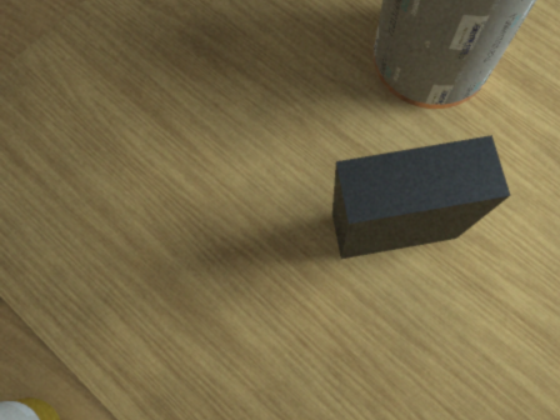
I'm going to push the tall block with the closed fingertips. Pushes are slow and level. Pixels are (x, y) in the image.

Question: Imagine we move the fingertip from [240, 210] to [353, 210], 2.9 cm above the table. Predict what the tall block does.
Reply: It slides along with almost no turn.
